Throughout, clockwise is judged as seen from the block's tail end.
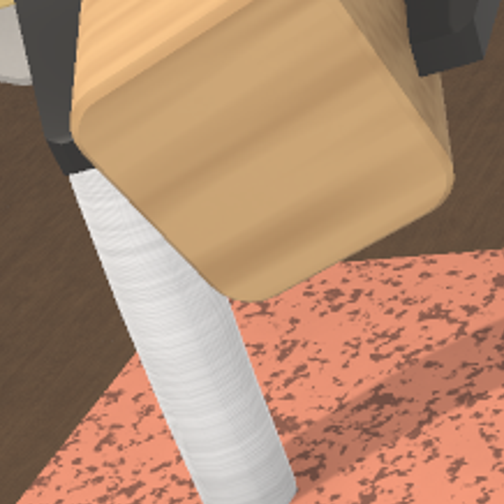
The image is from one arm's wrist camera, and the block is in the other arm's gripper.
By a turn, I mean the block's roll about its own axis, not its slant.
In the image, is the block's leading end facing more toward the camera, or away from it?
toward
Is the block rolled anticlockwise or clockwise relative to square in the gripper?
clockwise
